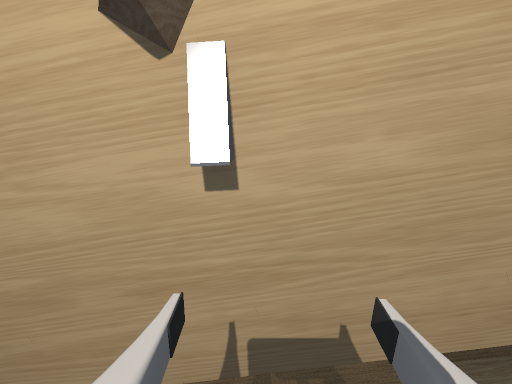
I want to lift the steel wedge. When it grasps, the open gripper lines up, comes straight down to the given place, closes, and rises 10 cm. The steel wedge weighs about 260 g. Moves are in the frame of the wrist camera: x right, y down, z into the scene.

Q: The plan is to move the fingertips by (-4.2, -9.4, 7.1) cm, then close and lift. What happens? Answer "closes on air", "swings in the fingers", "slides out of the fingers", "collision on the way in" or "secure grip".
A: secure grip

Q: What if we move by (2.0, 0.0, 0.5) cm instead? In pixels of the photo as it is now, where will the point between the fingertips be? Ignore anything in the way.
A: (323, 303)

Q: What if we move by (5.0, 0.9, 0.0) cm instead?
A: (398, 330)

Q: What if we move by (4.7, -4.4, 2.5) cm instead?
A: (366, 201)

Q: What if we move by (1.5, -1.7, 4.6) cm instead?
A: (296, 246)

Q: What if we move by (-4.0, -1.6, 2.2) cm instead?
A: (194, 256)

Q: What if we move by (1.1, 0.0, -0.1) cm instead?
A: (304, 310)

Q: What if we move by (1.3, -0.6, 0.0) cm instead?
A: (309, 293)

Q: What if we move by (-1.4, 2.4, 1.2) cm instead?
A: (246, 348)
